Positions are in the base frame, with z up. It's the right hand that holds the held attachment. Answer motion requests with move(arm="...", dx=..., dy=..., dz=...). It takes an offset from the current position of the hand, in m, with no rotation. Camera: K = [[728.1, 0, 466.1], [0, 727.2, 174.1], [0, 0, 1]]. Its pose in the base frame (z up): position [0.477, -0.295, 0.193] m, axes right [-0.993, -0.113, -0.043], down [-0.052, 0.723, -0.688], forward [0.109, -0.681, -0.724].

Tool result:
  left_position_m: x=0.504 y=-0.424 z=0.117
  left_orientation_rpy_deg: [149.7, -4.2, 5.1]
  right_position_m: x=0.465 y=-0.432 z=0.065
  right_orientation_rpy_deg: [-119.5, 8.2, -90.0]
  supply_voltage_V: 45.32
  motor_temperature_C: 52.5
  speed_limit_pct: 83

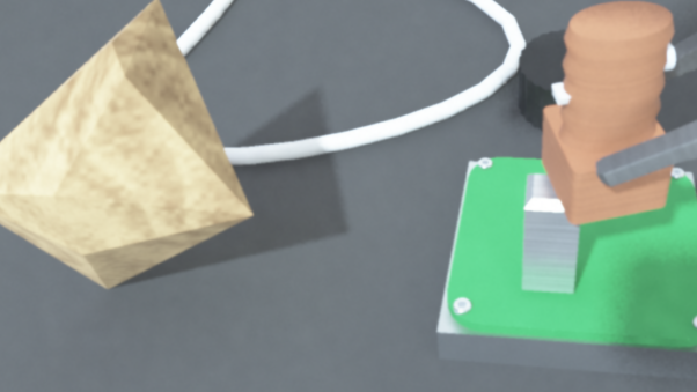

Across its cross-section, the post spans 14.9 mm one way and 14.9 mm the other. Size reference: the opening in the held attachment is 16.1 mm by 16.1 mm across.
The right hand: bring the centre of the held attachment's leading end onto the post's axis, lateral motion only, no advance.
move(arm="right", dx=0.013, dy=0.001, dz=0.000)

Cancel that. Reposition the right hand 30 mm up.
move(arm="right", dx=0.000, dy=0.000, dz=0.030)
